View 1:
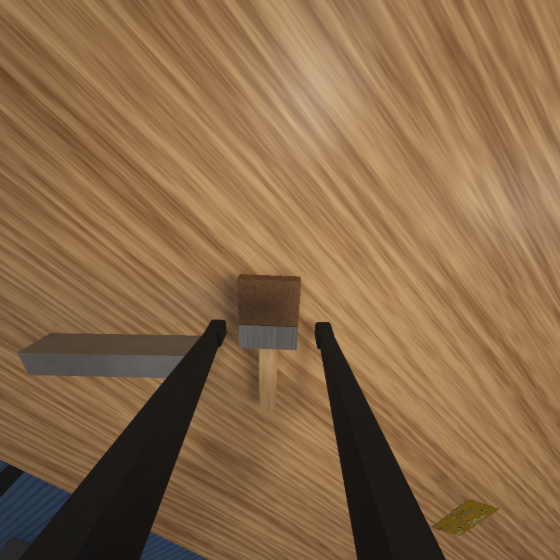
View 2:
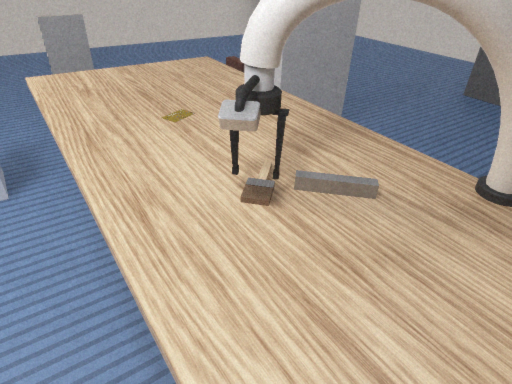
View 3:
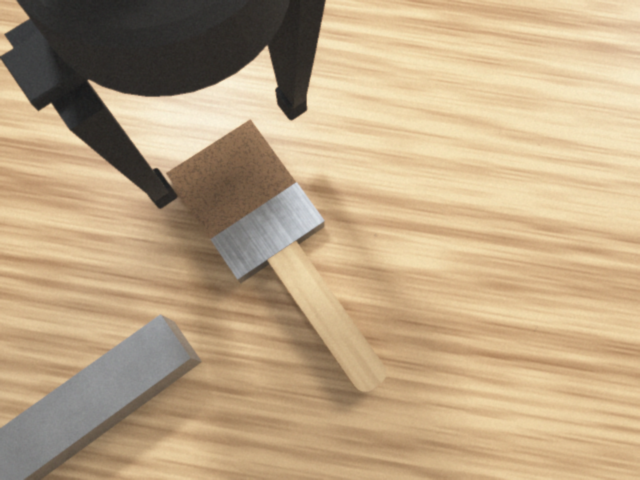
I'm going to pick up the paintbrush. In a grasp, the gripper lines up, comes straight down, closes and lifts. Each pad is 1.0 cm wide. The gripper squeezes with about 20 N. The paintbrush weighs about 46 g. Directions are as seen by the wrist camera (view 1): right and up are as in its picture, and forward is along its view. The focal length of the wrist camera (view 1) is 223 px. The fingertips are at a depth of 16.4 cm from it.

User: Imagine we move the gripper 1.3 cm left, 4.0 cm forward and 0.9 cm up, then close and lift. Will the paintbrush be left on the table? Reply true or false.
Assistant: true

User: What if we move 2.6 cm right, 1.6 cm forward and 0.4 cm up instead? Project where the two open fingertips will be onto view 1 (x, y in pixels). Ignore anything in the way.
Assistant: (262, 317) and (343, 319)
